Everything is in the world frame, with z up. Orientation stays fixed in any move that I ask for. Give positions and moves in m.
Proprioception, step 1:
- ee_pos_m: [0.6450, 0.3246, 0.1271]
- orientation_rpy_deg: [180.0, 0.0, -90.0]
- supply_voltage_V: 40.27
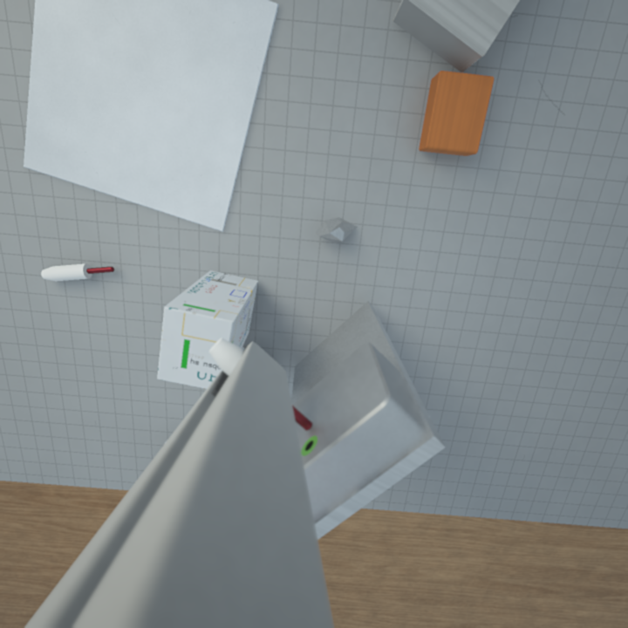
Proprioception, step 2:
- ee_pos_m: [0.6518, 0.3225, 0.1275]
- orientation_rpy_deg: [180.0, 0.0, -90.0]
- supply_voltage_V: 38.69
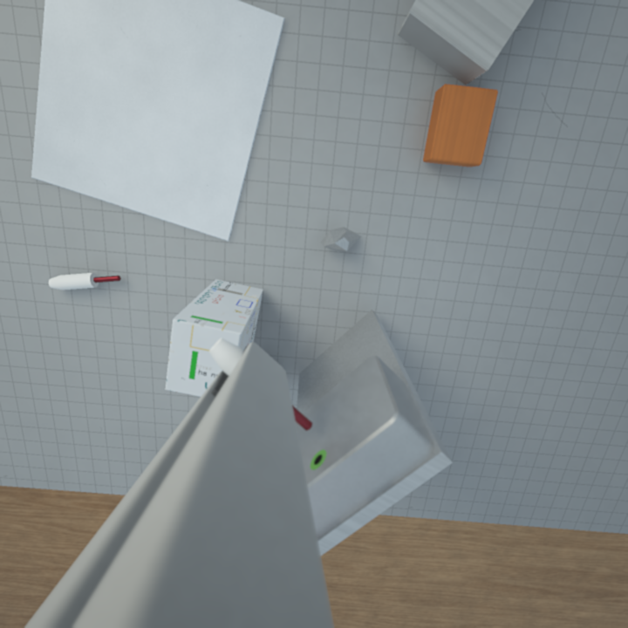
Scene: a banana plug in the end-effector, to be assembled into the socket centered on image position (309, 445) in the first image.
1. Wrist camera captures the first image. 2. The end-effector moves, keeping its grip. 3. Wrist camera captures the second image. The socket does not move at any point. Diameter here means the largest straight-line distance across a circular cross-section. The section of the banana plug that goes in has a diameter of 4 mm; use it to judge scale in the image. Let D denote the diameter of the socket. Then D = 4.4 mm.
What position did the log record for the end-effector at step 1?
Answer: [0.6450, 0.3246, 0.1271]
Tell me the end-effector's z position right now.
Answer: 0.1275
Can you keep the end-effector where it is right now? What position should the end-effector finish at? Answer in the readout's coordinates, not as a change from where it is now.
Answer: [0.6518, 0.3225, 0.1275]
